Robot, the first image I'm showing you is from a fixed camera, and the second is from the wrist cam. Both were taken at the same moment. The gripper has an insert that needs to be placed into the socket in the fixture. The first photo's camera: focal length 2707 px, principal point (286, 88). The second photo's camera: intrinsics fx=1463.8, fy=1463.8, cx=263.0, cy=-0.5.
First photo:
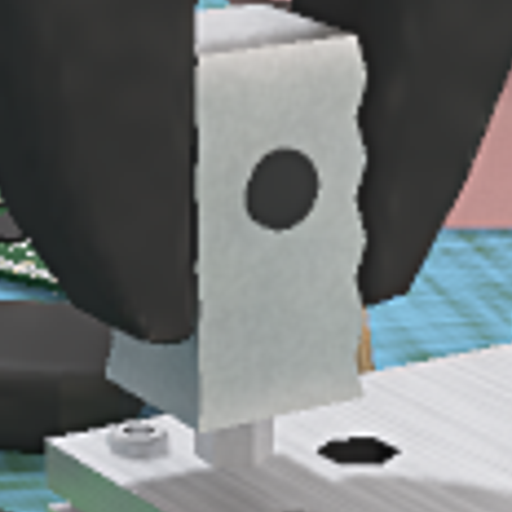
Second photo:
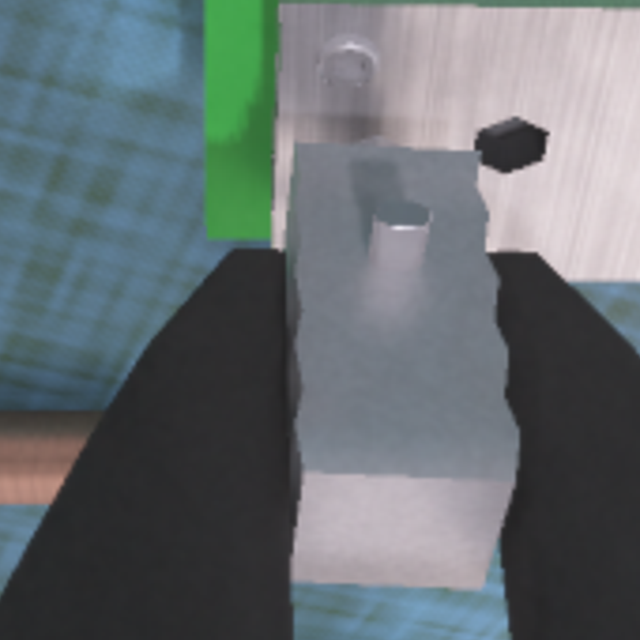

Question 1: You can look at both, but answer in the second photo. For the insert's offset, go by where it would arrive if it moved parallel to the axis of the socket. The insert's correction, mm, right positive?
11.5 mm
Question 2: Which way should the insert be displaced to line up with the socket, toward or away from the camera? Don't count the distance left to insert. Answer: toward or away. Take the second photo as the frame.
away
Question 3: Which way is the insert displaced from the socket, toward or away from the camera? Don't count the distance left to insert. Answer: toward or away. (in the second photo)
toward
